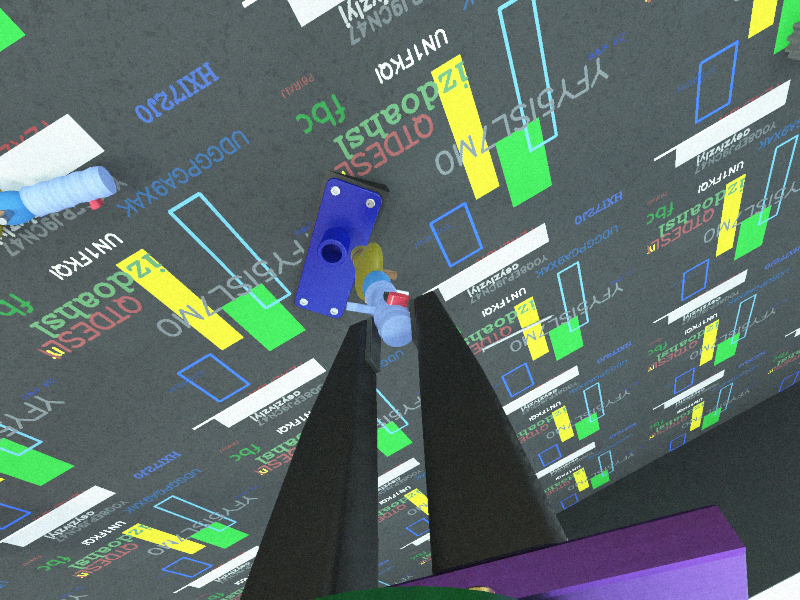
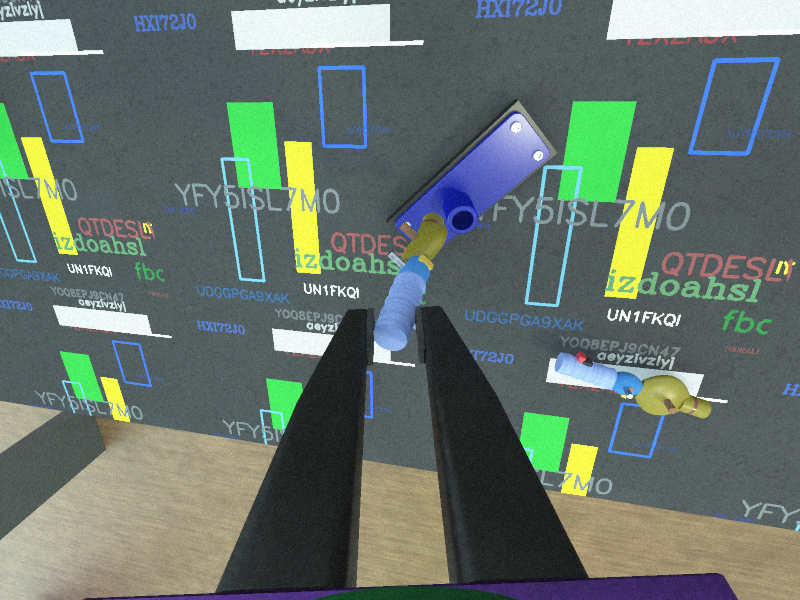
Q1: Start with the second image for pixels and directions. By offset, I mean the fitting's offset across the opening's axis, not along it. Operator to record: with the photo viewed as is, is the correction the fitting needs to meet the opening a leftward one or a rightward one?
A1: Rightward

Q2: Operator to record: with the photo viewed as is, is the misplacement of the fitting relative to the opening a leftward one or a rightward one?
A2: Leftward

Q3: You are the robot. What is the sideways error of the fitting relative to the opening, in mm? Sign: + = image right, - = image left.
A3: -13.5 mm

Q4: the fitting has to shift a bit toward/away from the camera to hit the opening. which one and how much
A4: away, 8.9 mm

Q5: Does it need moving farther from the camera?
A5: Yes.

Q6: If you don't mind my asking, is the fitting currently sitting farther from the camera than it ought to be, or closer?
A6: closer

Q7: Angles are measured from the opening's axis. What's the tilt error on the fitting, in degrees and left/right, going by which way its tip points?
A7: 15° right

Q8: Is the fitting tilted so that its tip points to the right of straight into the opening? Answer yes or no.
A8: yes

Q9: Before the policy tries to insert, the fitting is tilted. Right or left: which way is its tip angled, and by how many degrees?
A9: Right, 15 degrees
